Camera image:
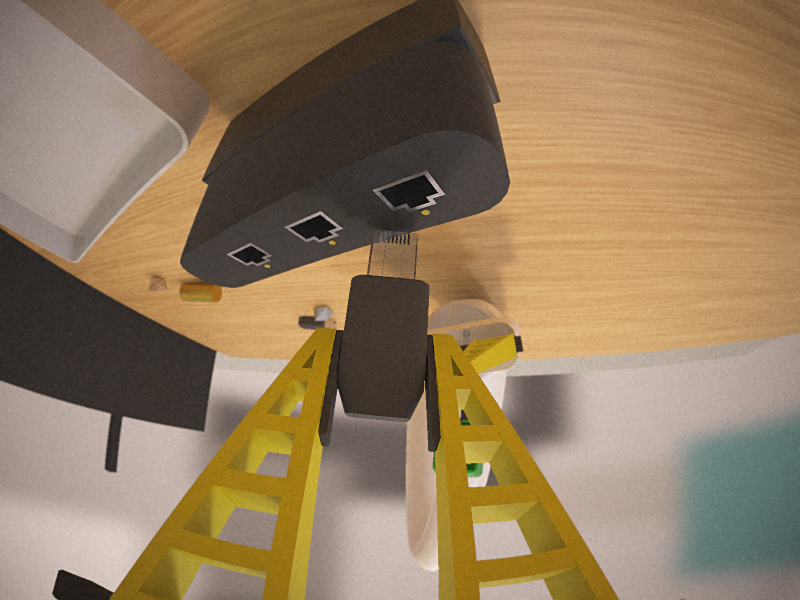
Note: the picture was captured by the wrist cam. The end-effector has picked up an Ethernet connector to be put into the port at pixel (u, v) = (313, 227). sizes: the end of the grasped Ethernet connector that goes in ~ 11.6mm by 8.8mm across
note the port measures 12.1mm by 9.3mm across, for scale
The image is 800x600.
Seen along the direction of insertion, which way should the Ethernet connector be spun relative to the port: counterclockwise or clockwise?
It should be spun counterclockwise.

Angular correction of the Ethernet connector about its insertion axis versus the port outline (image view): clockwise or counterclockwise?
counterclockwise

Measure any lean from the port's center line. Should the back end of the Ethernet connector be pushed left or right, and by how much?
Right, 2°

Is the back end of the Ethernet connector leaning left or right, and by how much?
Left, 2°

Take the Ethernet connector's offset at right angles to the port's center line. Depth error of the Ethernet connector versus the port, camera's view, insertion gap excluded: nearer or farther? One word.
nearer

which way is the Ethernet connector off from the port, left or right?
right

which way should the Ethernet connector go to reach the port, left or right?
left
